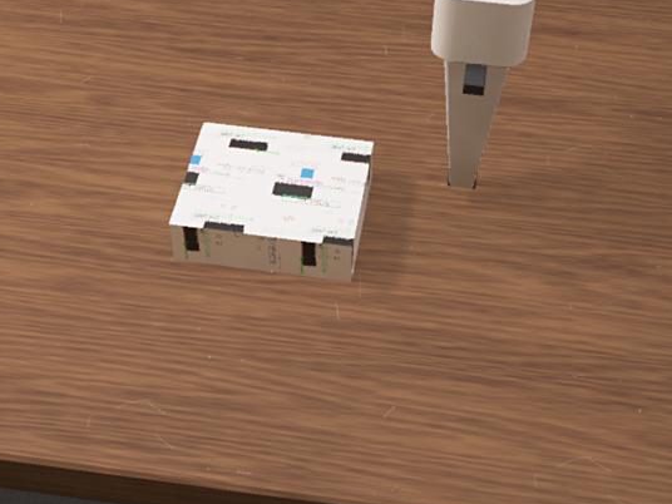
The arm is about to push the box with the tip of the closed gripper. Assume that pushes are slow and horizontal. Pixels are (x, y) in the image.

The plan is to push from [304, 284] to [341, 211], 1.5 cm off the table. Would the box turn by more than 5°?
Yes.
